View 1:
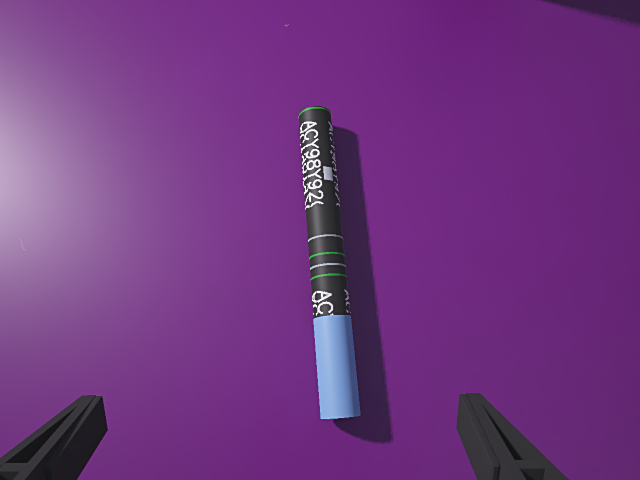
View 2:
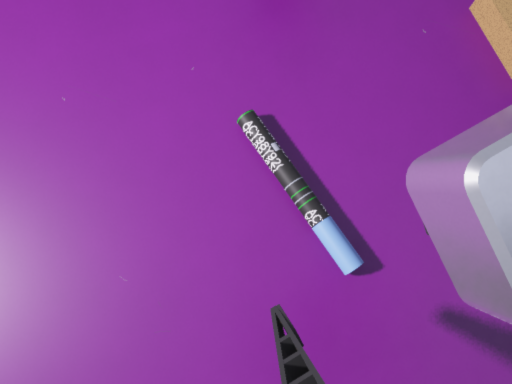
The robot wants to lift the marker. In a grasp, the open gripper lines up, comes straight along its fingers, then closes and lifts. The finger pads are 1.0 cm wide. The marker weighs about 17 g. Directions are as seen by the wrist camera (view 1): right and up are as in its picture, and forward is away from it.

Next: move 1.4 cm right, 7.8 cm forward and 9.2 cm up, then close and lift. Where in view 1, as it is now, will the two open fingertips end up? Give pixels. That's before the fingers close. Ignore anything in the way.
(222, 121) and (436, 120)

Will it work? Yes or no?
No
